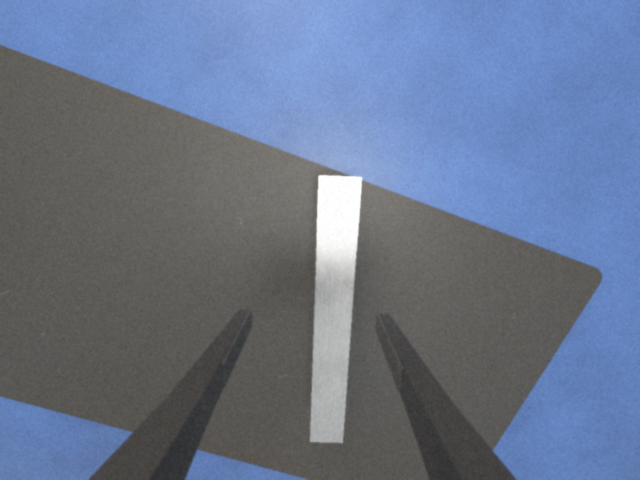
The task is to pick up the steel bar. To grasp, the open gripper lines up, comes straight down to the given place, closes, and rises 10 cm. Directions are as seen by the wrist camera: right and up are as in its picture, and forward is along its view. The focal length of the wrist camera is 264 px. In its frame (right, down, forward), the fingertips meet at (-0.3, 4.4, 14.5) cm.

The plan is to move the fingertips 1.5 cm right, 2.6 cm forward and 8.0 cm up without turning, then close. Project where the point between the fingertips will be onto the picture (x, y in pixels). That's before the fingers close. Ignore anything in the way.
(338, 184)

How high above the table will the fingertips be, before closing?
1.1 cm

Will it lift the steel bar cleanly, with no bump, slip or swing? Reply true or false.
false

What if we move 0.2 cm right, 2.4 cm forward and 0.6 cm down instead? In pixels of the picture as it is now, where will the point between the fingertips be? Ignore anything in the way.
(317, 316)

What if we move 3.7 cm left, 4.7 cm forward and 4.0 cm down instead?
(265, 354)

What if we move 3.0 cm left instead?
(260, 319)

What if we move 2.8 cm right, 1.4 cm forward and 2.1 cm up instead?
(361, 278)

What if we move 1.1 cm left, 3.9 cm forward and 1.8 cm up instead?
(300, 276)

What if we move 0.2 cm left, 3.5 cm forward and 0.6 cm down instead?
(312, 313)

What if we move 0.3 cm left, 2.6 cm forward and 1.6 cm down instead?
(310, 332)

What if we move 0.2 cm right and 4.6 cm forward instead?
(319, 300)
